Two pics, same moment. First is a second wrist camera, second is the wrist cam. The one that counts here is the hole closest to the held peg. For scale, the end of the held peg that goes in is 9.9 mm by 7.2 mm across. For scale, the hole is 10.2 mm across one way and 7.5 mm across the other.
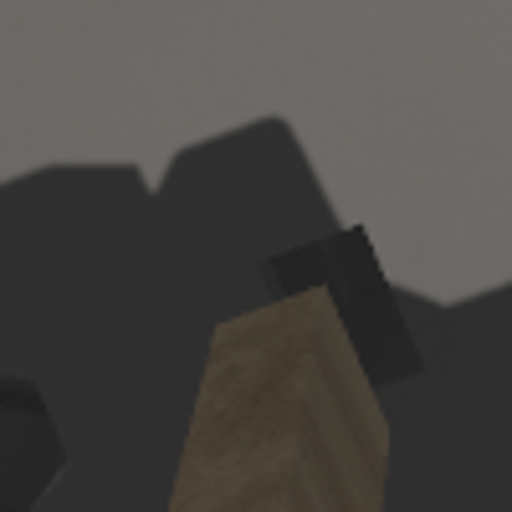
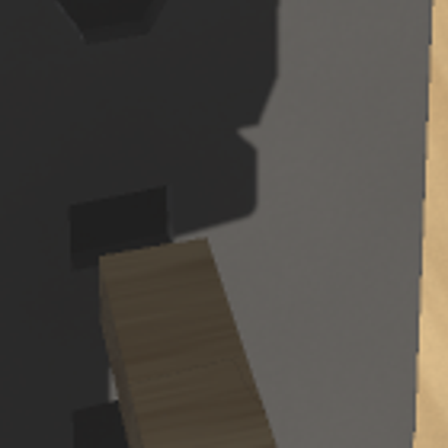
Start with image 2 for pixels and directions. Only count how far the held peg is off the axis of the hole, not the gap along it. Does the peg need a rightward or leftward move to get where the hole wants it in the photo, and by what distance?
Leftward, 1.0 mm

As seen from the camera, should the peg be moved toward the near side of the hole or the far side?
far

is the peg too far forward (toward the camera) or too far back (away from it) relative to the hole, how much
too far forward, 0.6 mm

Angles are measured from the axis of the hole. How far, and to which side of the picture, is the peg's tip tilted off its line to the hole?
4° to the right

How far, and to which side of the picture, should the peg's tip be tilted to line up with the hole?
4° to the left
